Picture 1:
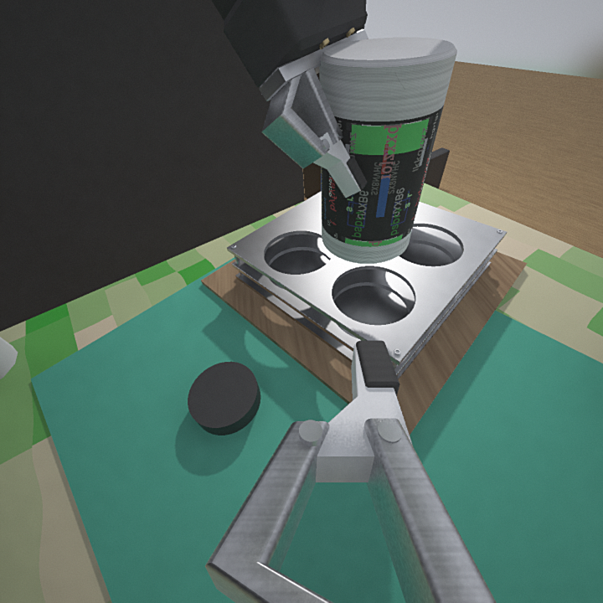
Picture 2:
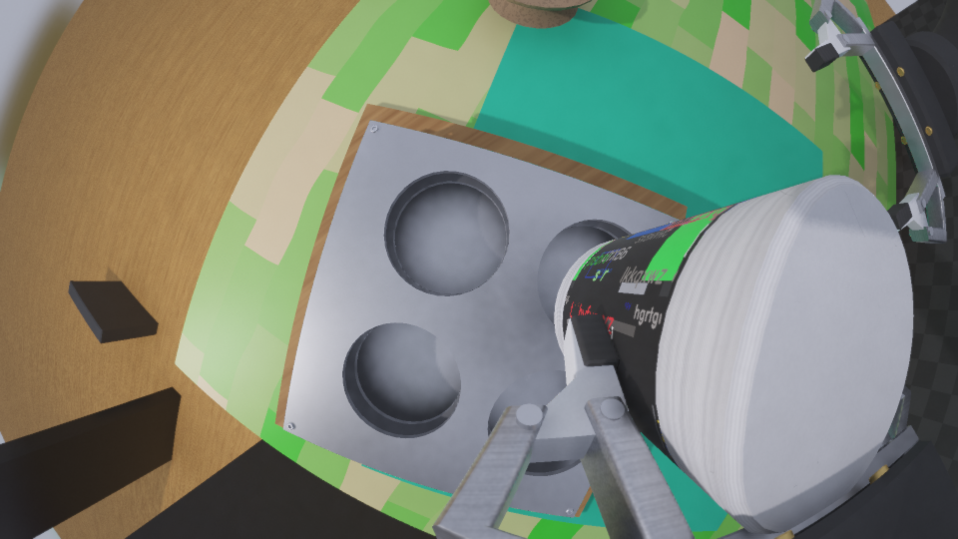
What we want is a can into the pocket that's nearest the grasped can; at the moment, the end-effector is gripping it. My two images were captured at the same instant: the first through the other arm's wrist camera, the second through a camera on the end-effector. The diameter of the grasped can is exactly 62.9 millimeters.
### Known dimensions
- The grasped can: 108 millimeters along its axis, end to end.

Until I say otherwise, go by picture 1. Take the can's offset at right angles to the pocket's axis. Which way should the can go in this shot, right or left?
It should go right.
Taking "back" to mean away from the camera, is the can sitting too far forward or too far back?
too far back
